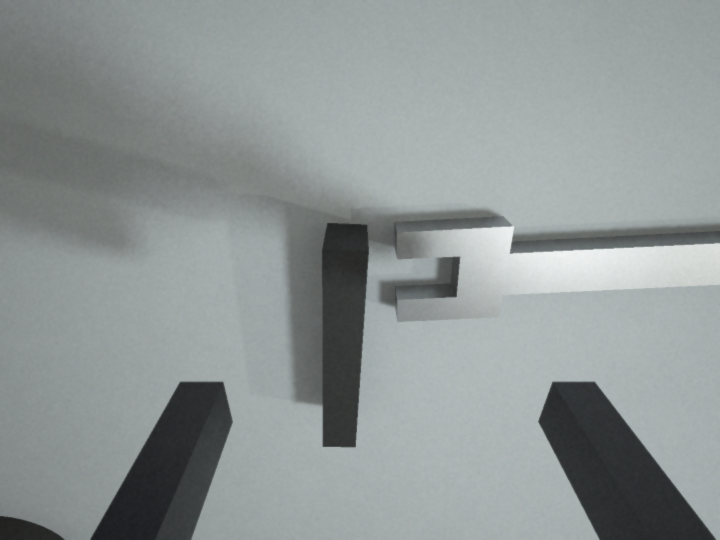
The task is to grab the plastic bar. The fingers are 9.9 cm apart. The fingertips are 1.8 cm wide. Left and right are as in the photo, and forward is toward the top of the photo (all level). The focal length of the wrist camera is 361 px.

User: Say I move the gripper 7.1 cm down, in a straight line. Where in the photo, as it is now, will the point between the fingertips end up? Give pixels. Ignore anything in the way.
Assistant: [376, 282]

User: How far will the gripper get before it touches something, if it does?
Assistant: About 6.5 cm

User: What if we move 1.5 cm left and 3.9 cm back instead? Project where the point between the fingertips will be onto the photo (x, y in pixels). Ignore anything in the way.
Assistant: [342, 472]

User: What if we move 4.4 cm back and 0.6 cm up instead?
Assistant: [383, 496]

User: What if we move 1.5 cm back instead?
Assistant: [385, 429]

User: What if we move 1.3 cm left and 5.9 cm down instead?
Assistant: [349, 296]

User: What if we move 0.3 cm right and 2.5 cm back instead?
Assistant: [393, 448]

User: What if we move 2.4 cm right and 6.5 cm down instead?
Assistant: [427, 289]

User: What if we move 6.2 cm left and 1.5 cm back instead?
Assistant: [200, 429]
